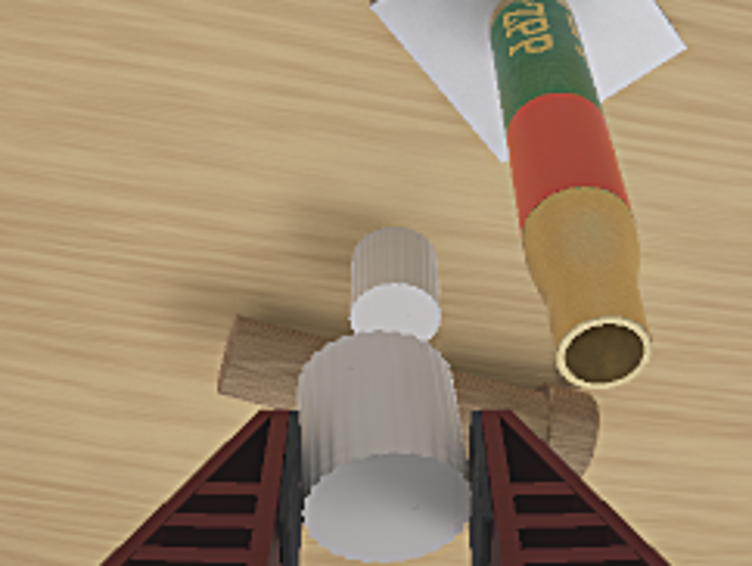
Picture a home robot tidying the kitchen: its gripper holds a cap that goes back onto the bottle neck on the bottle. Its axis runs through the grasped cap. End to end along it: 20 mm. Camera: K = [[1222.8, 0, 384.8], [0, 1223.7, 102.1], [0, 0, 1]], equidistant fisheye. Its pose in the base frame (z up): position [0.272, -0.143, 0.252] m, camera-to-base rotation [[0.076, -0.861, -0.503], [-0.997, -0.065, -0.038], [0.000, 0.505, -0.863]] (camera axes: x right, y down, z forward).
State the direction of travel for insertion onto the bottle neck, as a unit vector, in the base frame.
[0.00, 0.00, -1.00]
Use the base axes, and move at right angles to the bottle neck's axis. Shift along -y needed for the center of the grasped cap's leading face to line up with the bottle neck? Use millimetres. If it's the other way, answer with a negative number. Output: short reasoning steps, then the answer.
Move right ≈ 29.6 mm, along [0.20, -0.98, 0.00]
Move to the far side ≈ 6.6 mm, along [-0.98, -0.20, 0.00]
y: 29.6 × -0.98 + 6.6 × -0.2 = -30.3 mm
Final answer: 30.3
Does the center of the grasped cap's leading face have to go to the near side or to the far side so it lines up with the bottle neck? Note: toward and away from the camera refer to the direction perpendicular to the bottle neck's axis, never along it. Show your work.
Leading end at (374, 388), bottle neck at (604, 354)
Gap along the axis ≈ 8.8 mm
Pushed straight on, it lands at (375, 341)
Its miss has a component of 37.6 px to the near side
Scale that way ≈ 5.67 px/mm
Offset = 37.6 / 5.67 = 6.6 mm
Final answer: far side
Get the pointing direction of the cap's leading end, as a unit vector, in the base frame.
[0.00, 0.09, -1.00]
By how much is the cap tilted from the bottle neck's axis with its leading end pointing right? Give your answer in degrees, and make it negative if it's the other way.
-5
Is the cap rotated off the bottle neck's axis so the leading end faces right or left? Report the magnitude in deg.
left, 5°
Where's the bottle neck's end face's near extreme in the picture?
(603, 317)
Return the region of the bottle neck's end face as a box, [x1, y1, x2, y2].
[555, 316, 652, 390]
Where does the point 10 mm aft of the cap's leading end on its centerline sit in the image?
(381, 446)
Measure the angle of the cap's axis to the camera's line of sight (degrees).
44°
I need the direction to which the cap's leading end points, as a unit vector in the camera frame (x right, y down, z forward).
[-0.09, -0.51, 0.86]
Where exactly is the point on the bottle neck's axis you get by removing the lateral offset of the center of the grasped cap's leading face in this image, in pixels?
(614, 401)
